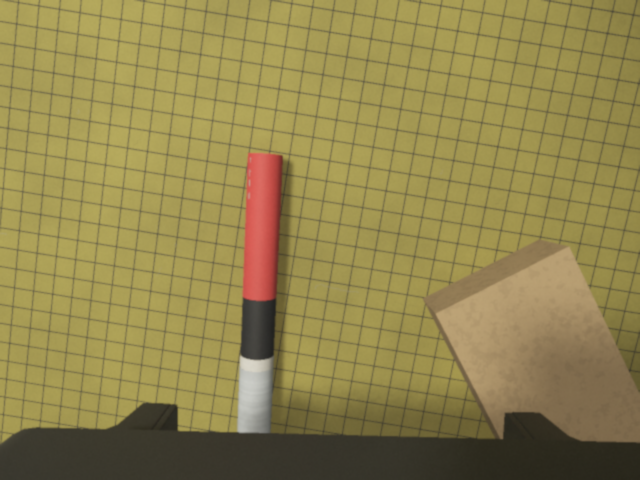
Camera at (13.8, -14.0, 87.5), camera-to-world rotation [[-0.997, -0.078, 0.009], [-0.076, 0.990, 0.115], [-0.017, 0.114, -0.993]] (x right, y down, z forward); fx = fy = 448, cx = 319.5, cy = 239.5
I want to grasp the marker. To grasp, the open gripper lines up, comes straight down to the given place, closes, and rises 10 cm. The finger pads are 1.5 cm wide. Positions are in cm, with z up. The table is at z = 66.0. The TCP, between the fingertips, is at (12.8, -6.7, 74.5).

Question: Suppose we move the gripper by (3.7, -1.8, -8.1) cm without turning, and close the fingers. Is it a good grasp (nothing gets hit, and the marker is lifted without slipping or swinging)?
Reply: Yes
